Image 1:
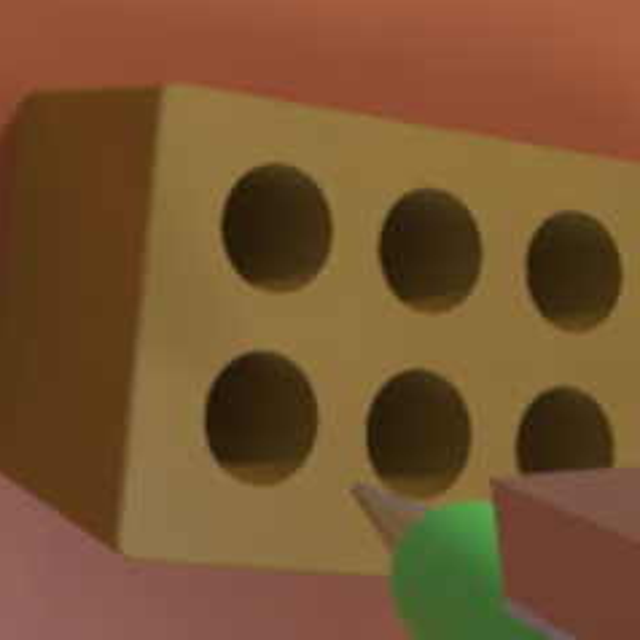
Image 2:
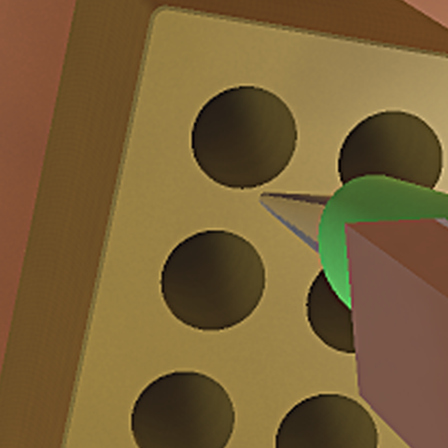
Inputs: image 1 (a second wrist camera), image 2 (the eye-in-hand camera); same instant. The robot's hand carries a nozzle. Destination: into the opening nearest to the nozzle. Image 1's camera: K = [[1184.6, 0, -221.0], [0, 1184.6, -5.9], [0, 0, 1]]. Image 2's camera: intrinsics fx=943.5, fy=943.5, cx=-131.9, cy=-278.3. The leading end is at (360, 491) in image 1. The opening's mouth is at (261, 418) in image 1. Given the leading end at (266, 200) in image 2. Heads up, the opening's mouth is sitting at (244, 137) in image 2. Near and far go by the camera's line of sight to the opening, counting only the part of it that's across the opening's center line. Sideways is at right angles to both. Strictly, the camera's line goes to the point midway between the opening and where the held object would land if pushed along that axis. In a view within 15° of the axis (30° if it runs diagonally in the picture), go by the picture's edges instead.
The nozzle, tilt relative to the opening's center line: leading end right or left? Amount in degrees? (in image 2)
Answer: Left, 14 deg
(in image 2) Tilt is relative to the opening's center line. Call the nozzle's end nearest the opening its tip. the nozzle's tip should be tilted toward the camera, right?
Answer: yes
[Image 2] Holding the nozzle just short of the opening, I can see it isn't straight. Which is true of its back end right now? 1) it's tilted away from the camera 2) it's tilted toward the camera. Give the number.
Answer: 2
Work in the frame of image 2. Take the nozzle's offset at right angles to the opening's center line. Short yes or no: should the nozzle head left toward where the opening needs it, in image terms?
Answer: No
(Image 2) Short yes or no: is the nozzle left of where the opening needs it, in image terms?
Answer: Yes
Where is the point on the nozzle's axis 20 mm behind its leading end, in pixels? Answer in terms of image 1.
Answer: (423, 543)
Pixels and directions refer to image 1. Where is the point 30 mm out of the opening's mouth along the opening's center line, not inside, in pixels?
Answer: (418, 477)
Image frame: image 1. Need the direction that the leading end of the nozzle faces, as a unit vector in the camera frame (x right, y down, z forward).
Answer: [0.12, 0.12, 0.99]
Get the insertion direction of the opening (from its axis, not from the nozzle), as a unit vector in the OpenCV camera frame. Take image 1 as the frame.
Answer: [-0.25, 0.10, 0.96]
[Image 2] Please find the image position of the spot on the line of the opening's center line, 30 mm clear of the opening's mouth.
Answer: (327, 239)
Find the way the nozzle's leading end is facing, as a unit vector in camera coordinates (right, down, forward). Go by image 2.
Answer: [-0.05, 0.30, 0.95]
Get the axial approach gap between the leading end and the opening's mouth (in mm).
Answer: 19.6 mm
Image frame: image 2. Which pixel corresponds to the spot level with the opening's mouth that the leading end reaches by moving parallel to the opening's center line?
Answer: (218, 138)
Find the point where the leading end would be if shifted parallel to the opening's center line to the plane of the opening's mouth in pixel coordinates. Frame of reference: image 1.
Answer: (264, 450)
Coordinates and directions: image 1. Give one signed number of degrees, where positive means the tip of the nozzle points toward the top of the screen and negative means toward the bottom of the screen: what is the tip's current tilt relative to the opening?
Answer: 7
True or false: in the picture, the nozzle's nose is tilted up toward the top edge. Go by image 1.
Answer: True
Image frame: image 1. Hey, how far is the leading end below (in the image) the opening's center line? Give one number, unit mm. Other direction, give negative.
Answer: 4.2
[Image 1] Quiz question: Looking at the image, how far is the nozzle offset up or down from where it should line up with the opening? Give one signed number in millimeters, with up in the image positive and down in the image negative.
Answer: -4.2 mm
